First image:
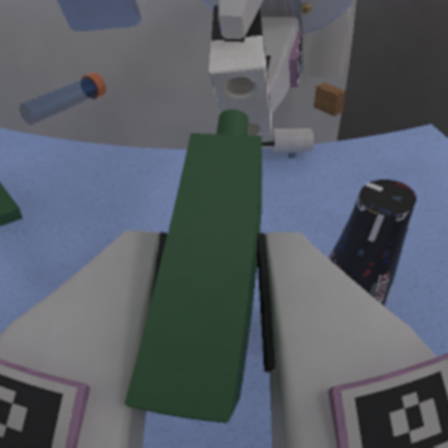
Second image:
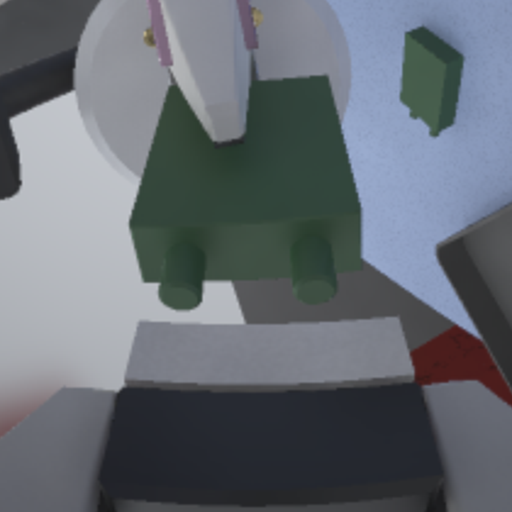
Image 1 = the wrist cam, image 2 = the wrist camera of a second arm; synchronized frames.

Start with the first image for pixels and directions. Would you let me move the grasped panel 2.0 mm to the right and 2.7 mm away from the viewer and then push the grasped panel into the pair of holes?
No. Tilt the grasped panel's tail end 5° to the right, pivoting on its tip. Roll it 4° anticlockwise, as seen from its tail end. Then make that move, and slide it straight in.

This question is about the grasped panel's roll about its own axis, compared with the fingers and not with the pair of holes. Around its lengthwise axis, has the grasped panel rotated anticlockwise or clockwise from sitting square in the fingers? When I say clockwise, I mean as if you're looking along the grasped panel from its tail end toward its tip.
Anticlockwise
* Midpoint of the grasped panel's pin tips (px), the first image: [236, 139]
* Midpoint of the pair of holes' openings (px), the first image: [244, 111]
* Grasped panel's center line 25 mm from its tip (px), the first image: [223, 240]
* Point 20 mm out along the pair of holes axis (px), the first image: [245, 181]
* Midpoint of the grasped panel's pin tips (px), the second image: [247, 297]
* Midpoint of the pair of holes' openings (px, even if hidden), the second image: [269, 355]
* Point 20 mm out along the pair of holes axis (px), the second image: [267, 265]
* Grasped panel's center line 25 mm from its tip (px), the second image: [248, 196]
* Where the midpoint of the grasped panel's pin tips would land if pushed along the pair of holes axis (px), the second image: [245, 347]
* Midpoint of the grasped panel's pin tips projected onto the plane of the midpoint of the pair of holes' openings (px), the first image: [236, 105]

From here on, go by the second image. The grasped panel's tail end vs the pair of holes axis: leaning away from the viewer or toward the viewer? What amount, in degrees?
5° toward
